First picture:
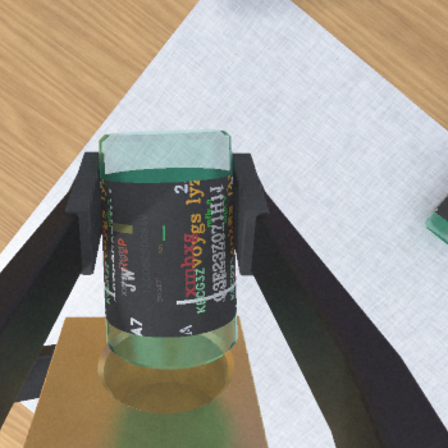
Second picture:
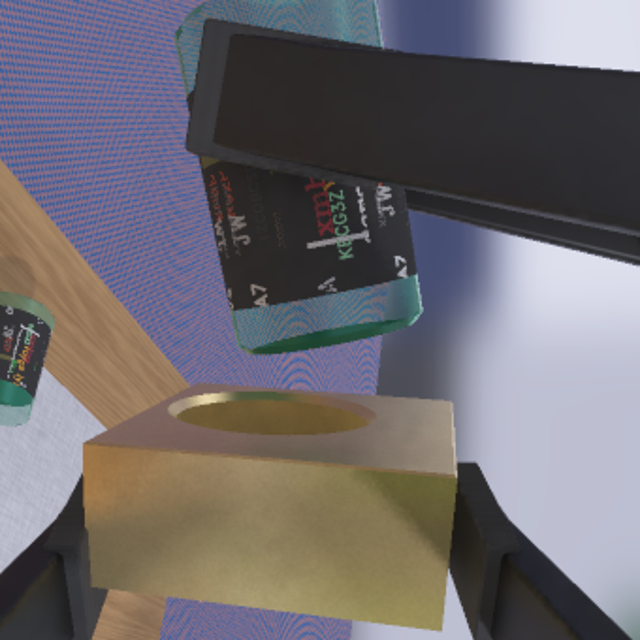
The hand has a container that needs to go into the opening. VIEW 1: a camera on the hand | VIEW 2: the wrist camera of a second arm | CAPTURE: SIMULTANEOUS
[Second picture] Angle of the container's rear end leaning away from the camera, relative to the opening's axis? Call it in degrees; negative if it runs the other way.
1
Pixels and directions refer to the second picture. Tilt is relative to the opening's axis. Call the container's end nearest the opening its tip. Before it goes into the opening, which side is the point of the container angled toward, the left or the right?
It's angled toward the right.
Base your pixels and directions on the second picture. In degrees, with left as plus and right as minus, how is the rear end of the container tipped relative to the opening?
+13°
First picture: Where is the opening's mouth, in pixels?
(166, 361)
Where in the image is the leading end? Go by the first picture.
(172, 340)
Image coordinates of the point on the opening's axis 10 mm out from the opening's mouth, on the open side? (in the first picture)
(165, 337)
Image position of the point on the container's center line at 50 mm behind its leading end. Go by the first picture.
(166, 191)
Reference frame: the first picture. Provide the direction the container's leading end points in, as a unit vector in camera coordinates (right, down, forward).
[0.03, 1.00, 0.04]
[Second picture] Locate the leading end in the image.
(330, 336)
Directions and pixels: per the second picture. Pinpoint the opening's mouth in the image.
(272, 410)
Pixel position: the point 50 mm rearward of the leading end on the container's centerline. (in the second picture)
(289, 109)
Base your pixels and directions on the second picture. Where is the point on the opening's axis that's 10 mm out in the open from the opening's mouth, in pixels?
(274, 368)
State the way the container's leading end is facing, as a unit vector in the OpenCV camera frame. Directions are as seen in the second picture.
[0.19, 0.95, 0.23]
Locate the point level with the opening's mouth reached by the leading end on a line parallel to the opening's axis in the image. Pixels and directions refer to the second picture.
(326, 412)
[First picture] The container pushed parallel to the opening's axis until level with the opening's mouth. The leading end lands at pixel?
(172, 386)
